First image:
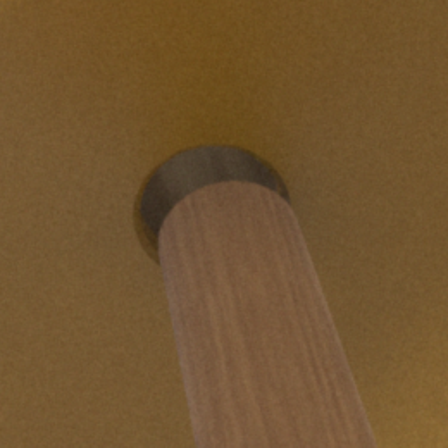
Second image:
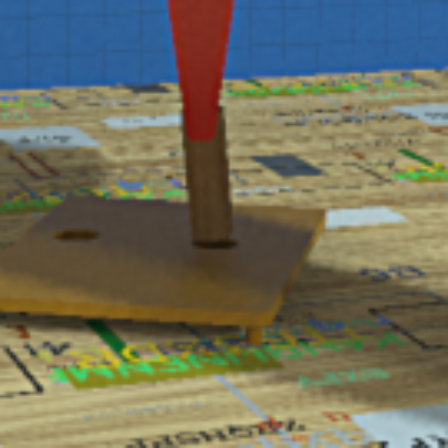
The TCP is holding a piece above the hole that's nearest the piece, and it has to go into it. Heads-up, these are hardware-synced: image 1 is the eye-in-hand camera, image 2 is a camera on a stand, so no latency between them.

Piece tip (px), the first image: (228, 240)
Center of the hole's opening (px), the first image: (212, 214)
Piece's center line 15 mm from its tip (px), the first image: (255, 337)
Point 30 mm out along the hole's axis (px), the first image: (250, 396)
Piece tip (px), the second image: (212, 234)
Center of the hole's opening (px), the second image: (215, 243)
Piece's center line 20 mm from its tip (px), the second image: (207, 177)
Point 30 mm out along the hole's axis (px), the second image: (216, 156)
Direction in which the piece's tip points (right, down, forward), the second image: [0.07, 0.96, 0.29]
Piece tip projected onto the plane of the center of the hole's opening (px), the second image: (212, 244)
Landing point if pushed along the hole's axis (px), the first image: (224, 222)

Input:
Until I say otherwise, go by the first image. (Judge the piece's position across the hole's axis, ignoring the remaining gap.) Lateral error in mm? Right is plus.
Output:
1 mm

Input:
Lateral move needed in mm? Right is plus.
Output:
-1 mm

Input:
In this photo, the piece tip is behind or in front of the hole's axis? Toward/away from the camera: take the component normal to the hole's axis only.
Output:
Behind

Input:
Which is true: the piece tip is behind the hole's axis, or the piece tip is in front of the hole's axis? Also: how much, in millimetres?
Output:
Behind, 1 mm

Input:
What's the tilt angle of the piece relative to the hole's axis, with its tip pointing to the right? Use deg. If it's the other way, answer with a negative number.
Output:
-2

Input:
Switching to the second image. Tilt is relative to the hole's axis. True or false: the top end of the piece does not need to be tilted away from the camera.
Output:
False

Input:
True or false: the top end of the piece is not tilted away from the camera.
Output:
True
